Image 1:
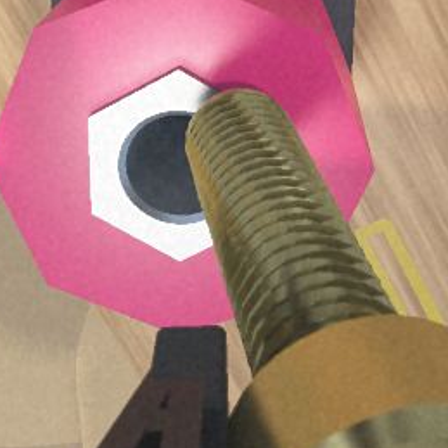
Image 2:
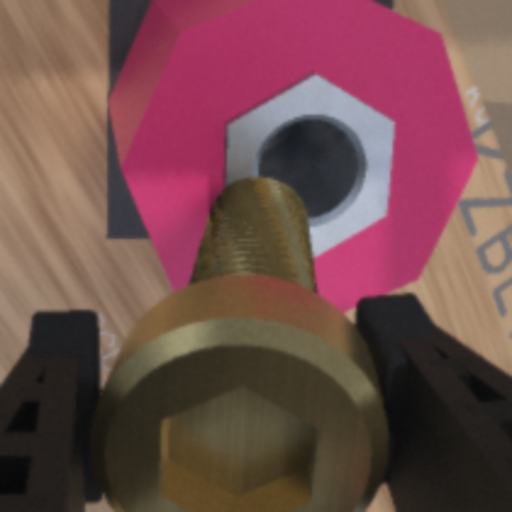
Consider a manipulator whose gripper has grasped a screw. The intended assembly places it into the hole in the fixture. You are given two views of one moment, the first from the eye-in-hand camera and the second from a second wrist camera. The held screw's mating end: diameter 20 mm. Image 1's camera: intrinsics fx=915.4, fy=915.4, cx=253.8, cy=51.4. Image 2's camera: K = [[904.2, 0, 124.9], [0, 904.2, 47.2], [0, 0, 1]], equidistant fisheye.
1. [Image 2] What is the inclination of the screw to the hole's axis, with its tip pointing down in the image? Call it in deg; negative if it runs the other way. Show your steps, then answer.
Tip at (257, 223)
50 mm back along its center line: (250, 319)
If it were straight, that would be at (326, 341)
The difference has a component of 22.8 px up in the image
At about 6.18 px/mm, that's 22.8 / 6.18 = 3.7 mm
Its rear end leans asin(3.7 / 50) = 4° that way, so its tip points down in the image
So: 4
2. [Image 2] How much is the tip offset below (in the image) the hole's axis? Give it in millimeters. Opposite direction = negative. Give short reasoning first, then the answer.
Tip at (257, 223), hole at (310, 171)
Gap along the axis ≈ 4.6 mm
Pushed straight in, it lands at (253, 215)
Its miss has a component of 41.6 px down in the image
Scale that way ≈ 4.76 px/mm
Offset = 41.6 / 4.76 = 8.7 mm
So: 8.7
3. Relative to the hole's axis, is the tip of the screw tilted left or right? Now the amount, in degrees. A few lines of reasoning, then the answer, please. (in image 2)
Tip at (257, 223)
50 mm back along its center line: (250, 319)
If it were straight, that would be at (326, 341)
The difference has a component of 75.3 px left
At about 6.81 px/mm, that's 75.3 / 6.81 = 11.1 mm
Its rear end leans asin(11.1 / 50) = 13° that way, so its tip points right
So: right, 13 degrees
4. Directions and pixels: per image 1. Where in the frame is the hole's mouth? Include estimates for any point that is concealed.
(179, 168)
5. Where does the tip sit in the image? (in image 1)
(237, 135)
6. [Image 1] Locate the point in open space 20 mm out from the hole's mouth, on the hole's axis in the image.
(167, 216)
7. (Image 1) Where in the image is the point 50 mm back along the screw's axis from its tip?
(305, 297)
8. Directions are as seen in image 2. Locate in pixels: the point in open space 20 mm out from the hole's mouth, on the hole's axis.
(338, 204)
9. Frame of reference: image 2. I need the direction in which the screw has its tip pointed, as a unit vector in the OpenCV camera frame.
[0.16, -0.08, 0.98]
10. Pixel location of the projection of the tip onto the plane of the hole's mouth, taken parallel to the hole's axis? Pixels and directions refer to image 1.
(238, 126)
